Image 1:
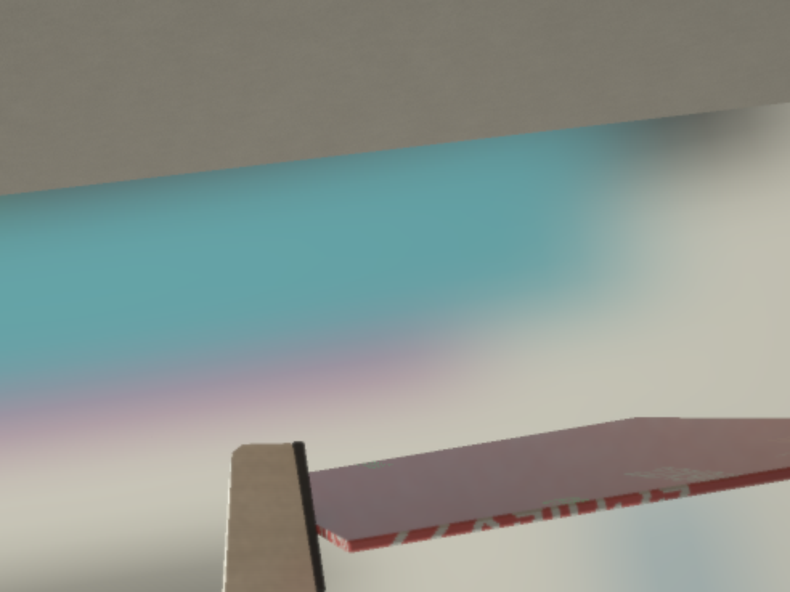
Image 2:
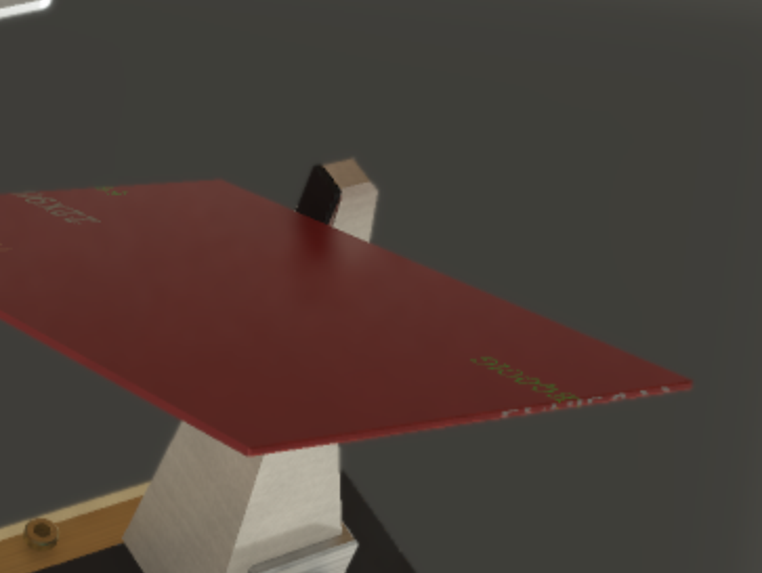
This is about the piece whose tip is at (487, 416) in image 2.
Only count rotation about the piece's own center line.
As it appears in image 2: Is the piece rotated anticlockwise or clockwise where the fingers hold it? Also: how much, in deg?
clockwise, 8°

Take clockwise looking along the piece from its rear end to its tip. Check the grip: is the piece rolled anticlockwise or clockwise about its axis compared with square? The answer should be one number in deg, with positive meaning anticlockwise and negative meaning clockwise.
8

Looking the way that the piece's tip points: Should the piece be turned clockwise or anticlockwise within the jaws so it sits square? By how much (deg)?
clockwise, 8°

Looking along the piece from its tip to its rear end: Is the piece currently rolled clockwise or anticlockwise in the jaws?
clockwise
